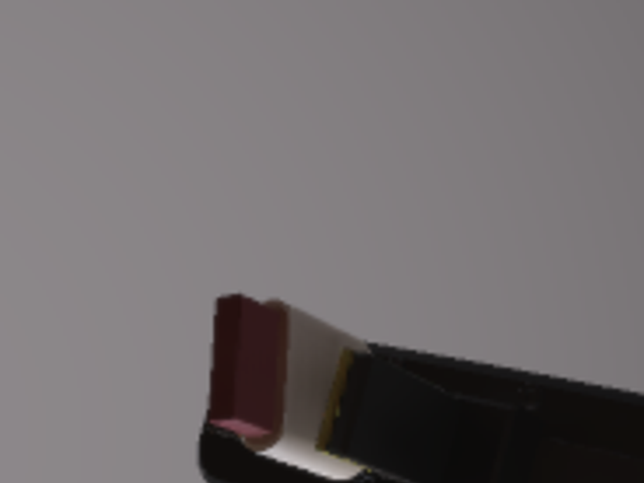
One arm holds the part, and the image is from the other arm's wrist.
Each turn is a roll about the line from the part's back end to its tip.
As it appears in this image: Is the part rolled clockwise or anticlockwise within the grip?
Anticlockwise

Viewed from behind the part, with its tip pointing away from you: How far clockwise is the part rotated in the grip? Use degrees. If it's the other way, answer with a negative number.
16

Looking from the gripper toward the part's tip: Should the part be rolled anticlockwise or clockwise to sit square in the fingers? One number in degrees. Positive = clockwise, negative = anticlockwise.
-16

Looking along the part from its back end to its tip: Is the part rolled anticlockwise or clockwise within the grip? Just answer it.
Clockwise
